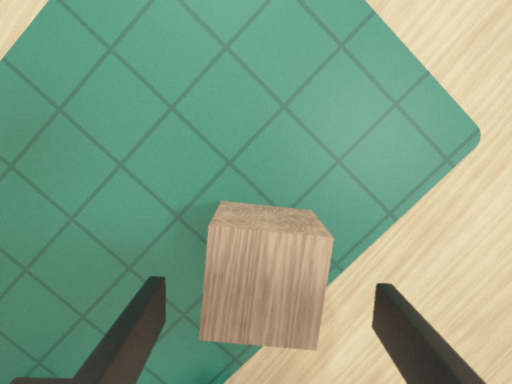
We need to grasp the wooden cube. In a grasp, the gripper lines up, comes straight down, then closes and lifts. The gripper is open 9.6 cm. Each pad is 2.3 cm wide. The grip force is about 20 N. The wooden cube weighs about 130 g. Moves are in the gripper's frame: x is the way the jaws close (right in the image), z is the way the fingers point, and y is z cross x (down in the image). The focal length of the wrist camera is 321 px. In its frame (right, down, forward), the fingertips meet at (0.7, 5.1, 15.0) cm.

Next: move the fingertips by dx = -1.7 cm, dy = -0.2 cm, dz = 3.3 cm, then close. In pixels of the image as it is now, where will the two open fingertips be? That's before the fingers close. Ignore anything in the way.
(152, 265) and (321, 270)

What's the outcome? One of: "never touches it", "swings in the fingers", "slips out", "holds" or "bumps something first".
holds
